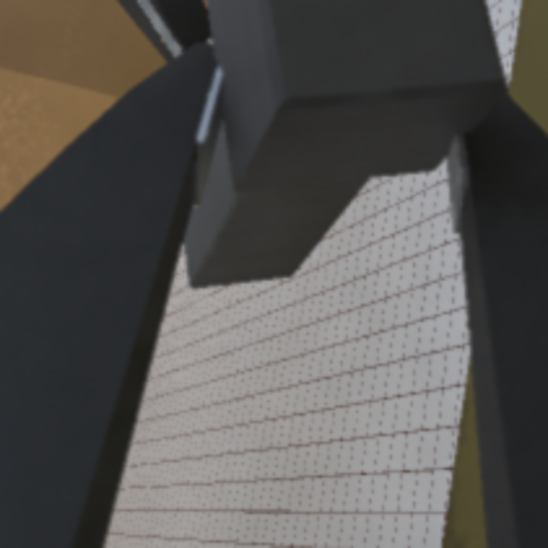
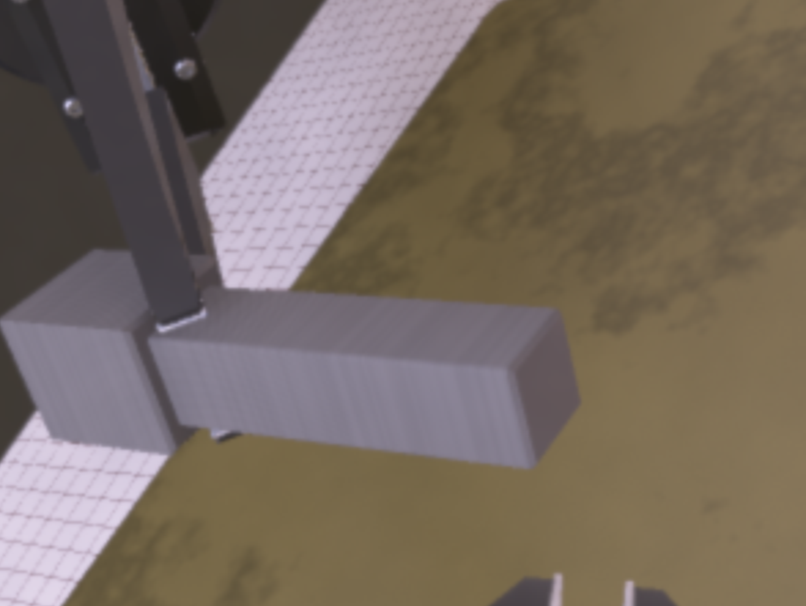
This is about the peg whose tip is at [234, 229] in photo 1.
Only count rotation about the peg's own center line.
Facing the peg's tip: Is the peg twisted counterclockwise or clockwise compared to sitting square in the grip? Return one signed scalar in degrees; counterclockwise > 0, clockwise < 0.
-15

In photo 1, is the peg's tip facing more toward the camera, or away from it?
away
